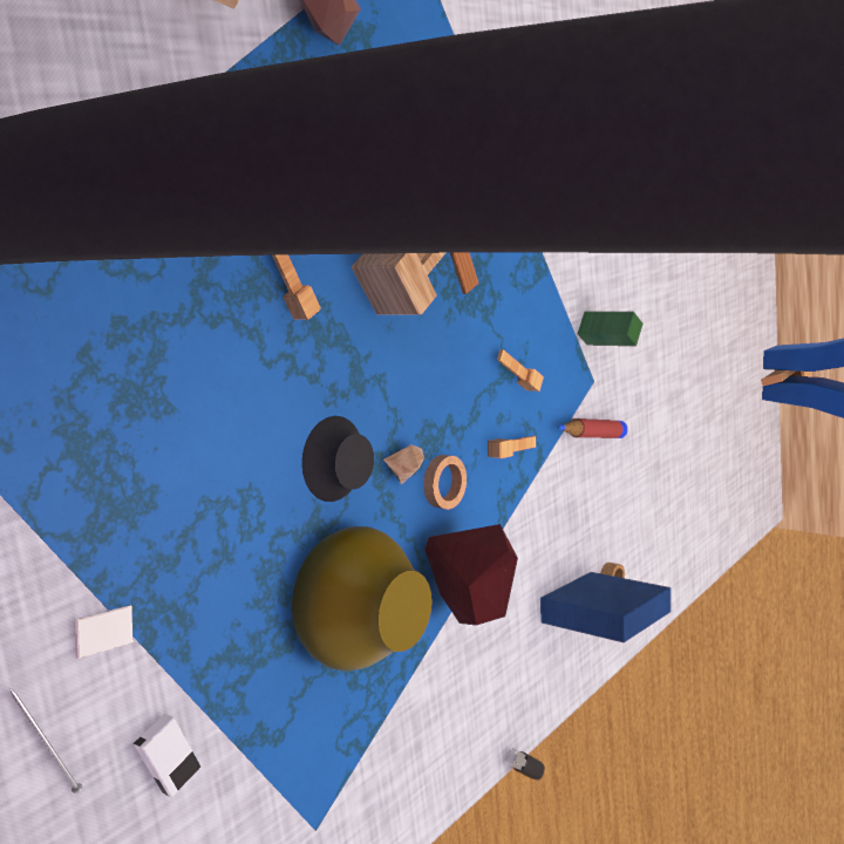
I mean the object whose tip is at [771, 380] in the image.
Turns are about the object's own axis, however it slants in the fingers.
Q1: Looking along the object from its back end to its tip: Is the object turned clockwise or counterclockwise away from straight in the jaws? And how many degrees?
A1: clockwise, 18°
